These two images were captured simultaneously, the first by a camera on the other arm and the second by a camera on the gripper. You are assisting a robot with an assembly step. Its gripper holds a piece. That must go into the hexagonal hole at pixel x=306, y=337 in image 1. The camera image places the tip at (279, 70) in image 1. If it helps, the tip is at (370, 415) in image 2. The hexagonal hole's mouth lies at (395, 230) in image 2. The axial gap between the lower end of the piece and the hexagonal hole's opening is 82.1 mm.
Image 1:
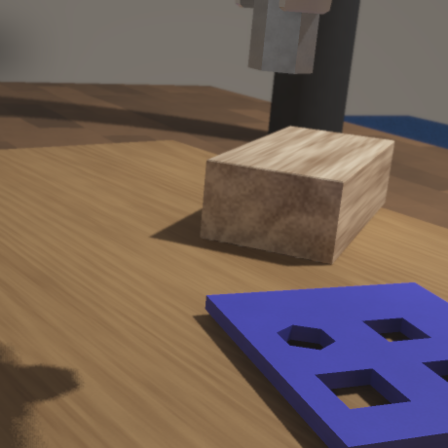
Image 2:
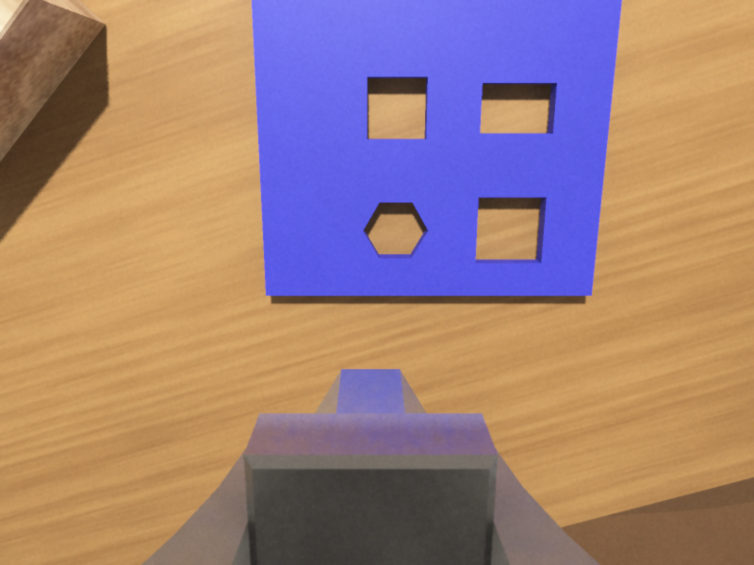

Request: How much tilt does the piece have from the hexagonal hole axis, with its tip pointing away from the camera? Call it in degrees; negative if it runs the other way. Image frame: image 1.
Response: 0
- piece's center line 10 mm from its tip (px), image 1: (283, 34)
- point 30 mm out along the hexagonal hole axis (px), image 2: (400, 252)
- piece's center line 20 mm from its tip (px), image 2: (370, 488)
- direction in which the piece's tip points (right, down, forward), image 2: [0.00, -0.26, 0.96]
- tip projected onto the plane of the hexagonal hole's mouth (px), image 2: (370, 283)
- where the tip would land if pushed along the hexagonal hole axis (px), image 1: (251, 331)
